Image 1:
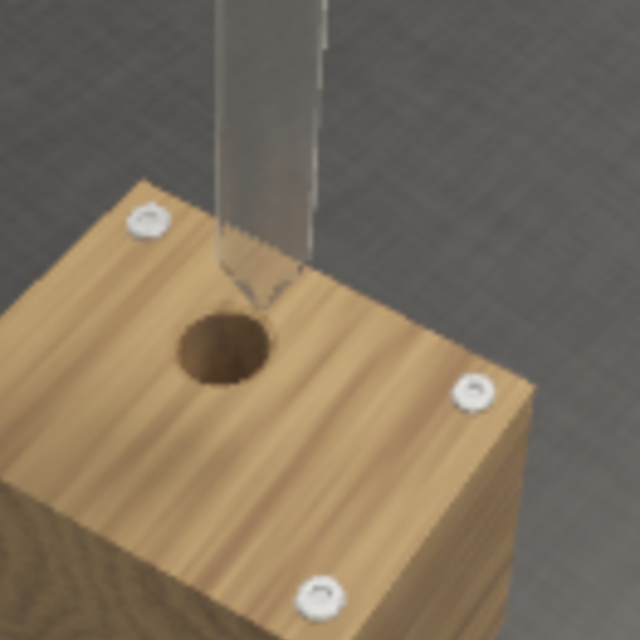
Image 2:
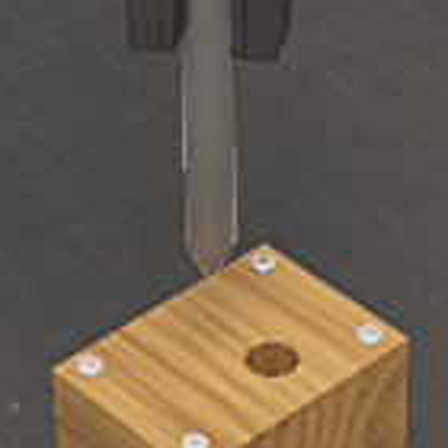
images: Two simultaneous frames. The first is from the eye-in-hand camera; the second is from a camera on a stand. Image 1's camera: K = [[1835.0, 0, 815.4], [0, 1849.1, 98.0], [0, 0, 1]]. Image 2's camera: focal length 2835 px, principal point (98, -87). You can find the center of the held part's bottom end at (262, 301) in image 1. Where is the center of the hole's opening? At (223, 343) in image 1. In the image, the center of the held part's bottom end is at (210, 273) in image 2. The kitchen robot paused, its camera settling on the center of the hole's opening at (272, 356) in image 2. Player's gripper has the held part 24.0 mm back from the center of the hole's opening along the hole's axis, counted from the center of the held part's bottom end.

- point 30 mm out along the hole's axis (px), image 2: (271, 240)
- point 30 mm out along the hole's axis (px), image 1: (210, 187)
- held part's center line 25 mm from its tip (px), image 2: (210, 177)
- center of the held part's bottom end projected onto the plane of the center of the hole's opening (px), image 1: (269, 420)
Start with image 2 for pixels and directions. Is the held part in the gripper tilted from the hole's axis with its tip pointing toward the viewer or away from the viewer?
away
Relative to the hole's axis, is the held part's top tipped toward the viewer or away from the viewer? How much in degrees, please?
3.2° toward
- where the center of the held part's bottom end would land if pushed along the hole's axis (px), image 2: (212, 366)
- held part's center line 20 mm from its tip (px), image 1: (266, 180)
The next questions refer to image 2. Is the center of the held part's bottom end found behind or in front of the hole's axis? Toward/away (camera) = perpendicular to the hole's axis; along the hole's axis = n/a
in front
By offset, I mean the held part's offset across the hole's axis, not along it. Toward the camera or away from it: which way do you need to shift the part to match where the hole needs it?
Away
